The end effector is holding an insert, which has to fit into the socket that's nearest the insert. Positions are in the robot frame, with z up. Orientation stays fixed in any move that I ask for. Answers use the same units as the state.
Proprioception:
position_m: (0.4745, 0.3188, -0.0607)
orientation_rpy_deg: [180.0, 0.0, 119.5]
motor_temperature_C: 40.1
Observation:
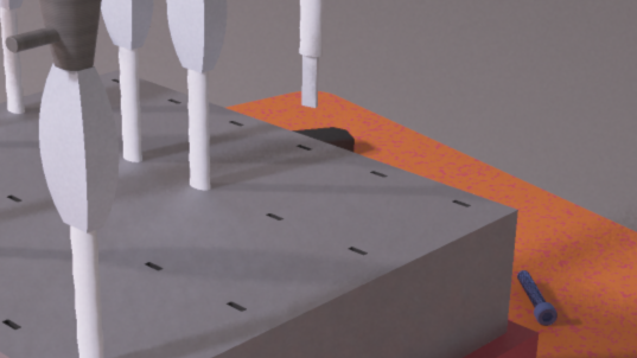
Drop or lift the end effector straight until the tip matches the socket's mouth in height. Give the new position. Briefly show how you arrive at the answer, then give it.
Now at (0.4745, 0.3188, -0.0607)
Move by (0.0000, 0.0000, -0.0110)
x: 0.4745 + 0.0000 = 0.4745
y: 0.3188 + 0.0000 = 0.3188
z: -0.0607 - 0.0110 = -0.0717
So: (0.4745, 0.3188, -0.0717)
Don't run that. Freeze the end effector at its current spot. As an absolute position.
(0.4745, 0.3188, -0.0607)
